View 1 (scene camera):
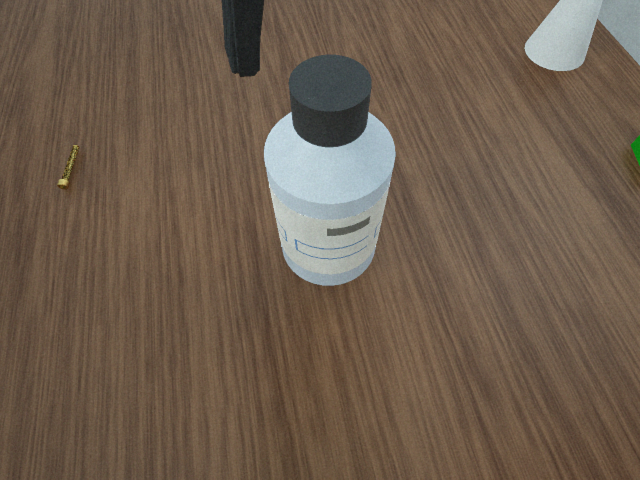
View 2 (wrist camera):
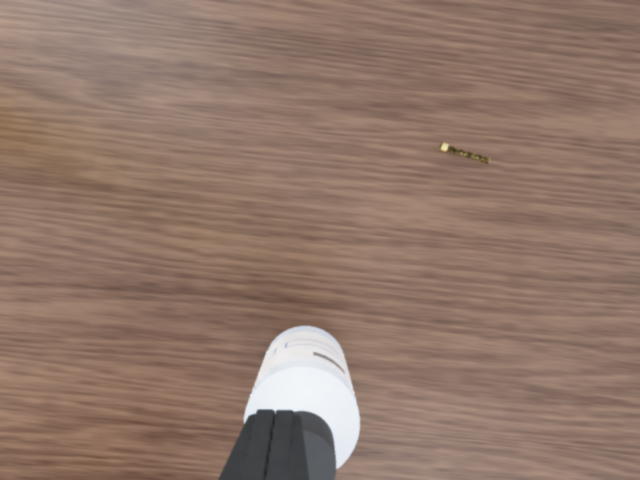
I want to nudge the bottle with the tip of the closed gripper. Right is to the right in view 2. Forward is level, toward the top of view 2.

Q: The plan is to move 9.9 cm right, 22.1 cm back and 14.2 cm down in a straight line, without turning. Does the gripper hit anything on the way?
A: Yes.
